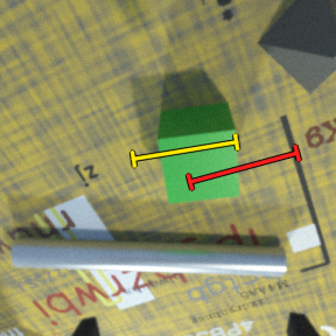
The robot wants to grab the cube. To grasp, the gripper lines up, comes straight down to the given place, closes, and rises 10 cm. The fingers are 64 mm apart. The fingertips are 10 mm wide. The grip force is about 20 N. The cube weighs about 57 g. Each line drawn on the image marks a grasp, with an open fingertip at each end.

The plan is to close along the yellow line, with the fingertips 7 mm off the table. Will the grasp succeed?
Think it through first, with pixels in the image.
Open fingertips: (133, 159) and (236, 142)
Way in: clear.
The fingers overlap it by 33 mm from their tips.
Width at the pads: 39 mm
Once gripped, the pads press on it head-on.
Weight: about 57 g
Center of mass: (198, 152), 4 mm horizontally from the middle of where it's gripped
The pads can hold that.
Answer: Yes
